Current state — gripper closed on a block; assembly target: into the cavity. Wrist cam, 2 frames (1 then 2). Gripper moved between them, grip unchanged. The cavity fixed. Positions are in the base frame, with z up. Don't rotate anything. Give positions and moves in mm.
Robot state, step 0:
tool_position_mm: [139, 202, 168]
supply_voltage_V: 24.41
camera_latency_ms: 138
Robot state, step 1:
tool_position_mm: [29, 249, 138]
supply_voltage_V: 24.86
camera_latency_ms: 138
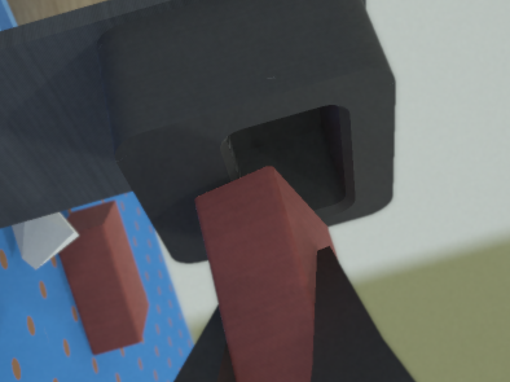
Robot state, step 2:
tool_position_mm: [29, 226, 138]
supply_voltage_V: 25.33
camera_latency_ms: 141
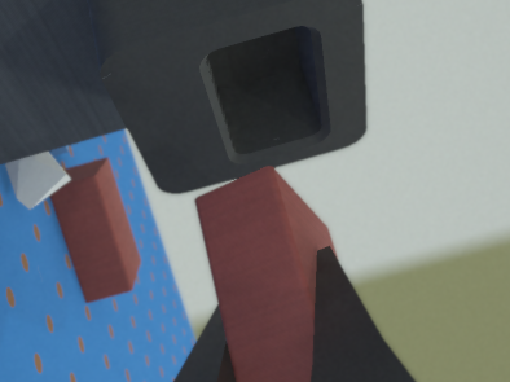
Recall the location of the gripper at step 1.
[29, 249, 138]
